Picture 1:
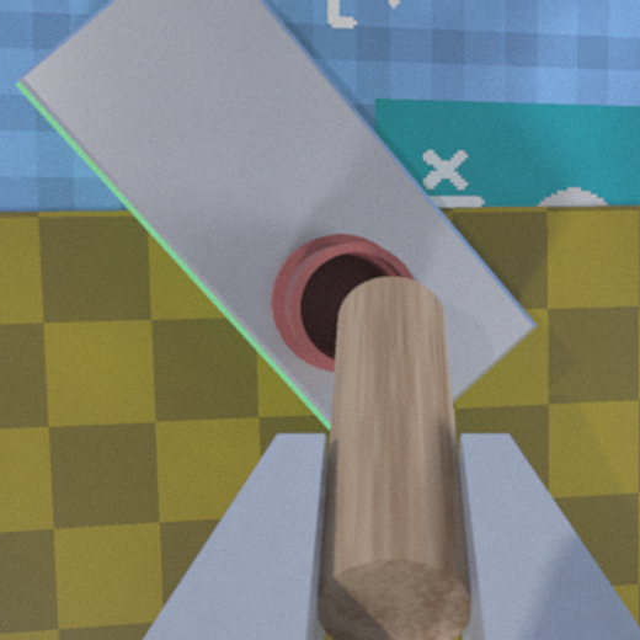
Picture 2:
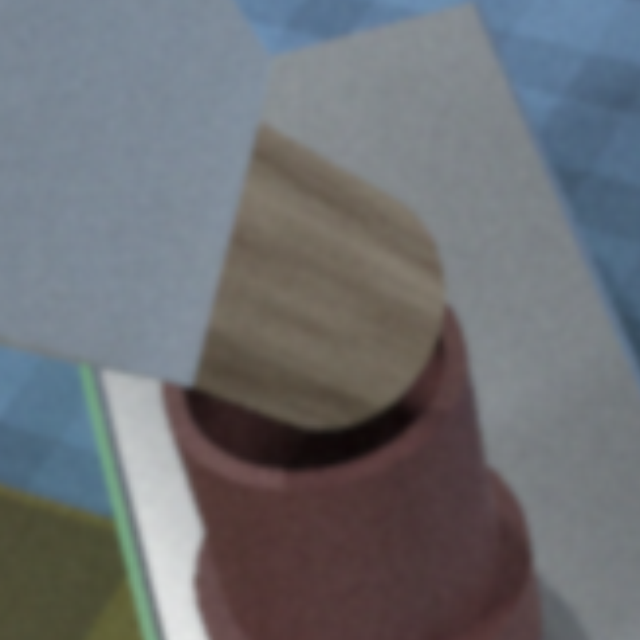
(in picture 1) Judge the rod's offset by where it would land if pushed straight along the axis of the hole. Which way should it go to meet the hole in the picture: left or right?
Left

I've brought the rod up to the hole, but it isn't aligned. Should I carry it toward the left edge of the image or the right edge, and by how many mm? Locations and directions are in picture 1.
The left edge, 3.7 mm

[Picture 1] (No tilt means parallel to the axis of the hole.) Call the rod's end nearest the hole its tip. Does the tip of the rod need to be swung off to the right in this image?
No.

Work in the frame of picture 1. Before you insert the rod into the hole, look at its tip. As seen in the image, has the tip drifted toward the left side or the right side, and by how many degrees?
The right side, 7.6 degrees

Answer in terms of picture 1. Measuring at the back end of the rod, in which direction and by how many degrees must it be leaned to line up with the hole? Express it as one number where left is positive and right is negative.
-7.6°

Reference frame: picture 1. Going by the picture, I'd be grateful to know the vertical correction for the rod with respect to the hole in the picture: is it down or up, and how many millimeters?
Up, 1.5 mm

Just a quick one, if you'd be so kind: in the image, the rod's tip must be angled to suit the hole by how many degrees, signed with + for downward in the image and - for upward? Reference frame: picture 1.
+31.6°

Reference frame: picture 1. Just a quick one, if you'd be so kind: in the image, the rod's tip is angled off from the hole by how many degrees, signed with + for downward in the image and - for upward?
-31.6°

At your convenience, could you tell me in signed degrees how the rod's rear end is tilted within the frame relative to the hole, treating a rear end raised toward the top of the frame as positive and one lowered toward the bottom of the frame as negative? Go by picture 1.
-31.6°
